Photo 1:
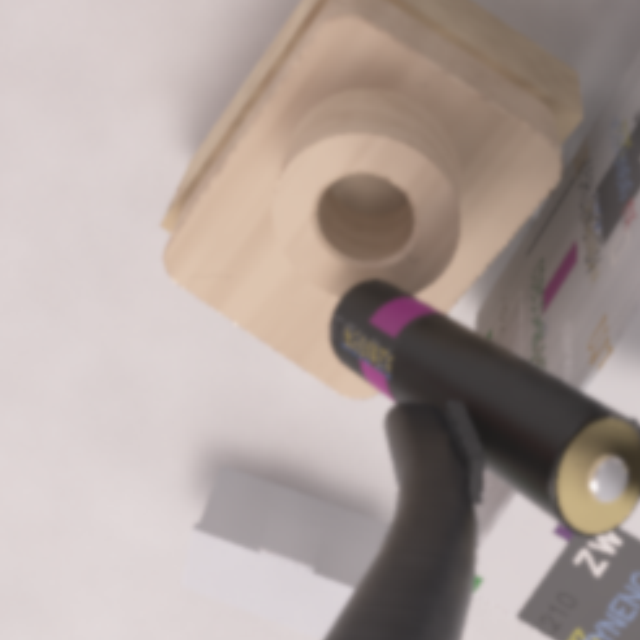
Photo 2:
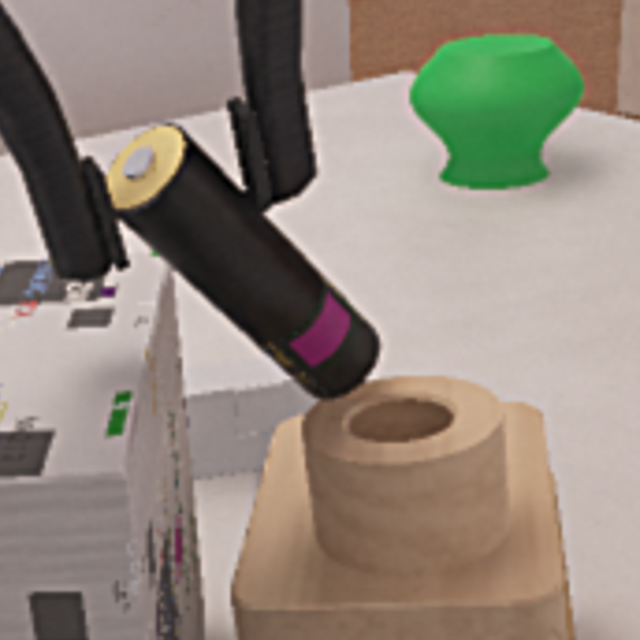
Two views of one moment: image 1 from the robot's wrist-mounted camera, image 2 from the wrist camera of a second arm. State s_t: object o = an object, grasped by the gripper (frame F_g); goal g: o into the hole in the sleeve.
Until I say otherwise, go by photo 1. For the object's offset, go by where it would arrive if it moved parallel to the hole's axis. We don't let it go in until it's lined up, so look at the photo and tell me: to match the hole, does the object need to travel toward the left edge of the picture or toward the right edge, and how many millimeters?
Toward the left edge, 2.6 mm
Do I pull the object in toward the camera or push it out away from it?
Pull it in toward the camera, 15.1 mm.
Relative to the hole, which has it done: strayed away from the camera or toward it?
away
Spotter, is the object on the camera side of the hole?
No
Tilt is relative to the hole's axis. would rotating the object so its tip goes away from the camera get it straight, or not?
no
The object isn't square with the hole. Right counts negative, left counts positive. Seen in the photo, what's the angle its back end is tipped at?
-34°
